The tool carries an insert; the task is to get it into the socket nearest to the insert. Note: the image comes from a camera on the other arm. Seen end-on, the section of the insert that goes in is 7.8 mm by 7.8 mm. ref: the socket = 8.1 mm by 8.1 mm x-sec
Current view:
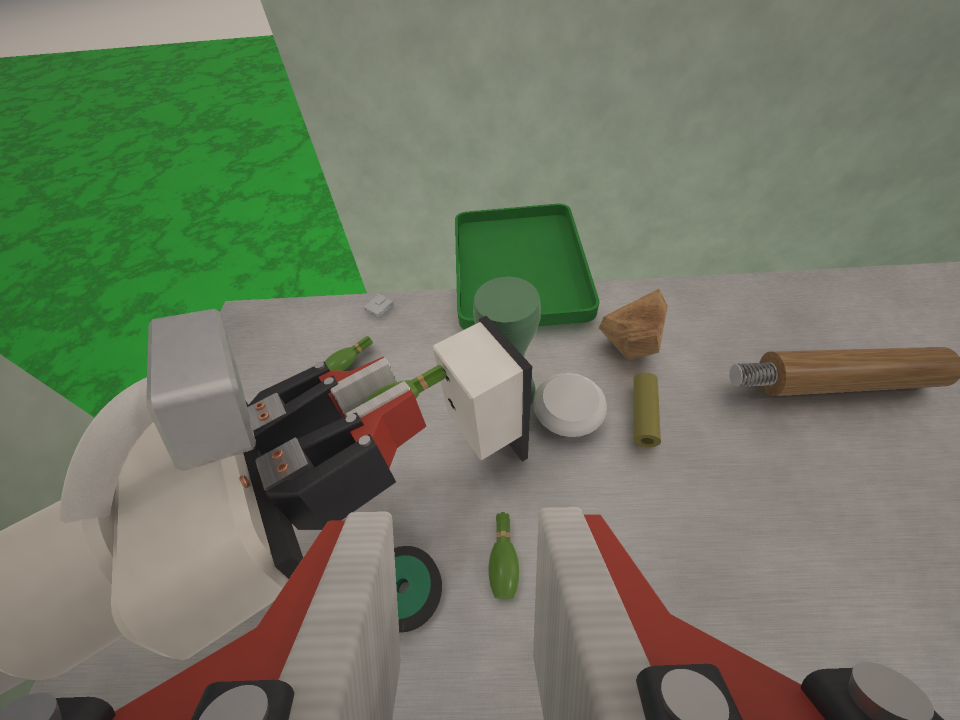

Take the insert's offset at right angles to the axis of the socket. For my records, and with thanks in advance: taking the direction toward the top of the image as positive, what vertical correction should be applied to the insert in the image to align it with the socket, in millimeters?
-2.2 mm

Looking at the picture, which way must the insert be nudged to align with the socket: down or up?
Down
